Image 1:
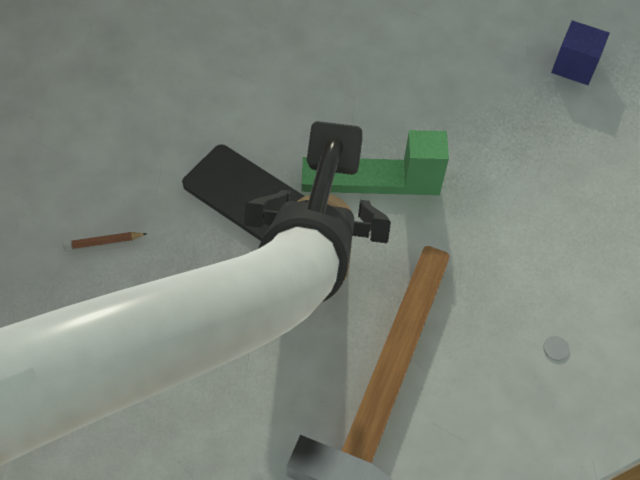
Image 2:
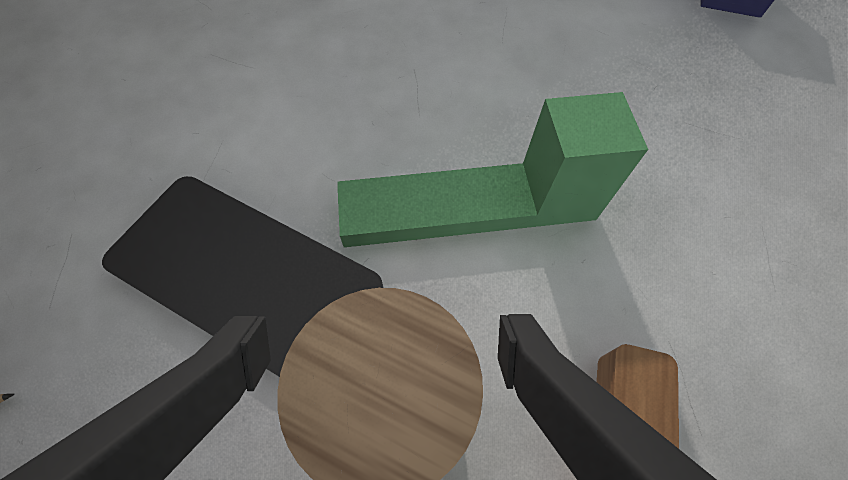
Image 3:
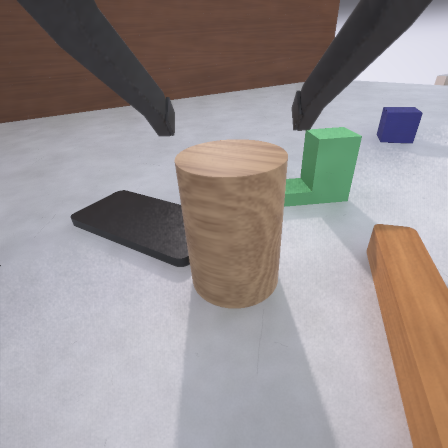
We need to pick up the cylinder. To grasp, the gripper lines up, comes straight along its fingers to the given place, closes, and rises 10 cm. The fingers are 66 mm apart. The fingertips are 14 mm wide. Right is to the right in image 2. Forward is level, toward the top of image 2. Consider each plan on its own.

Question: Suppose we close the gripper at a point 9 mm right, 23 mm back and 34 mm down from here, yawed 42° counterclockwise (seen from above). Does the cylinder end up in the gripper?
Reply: Yes.

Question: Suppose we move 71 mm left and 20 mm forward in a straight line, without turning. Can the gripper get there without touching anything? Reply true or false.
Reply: true

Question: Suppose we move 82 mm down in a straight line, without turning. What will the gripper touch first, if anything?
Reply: The cylinder

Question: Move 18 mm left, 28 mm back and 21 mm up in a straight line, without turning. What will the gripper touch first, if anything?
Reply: Nothing

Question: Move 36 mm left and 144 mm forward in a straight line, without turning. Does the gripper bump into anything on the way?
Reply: No.
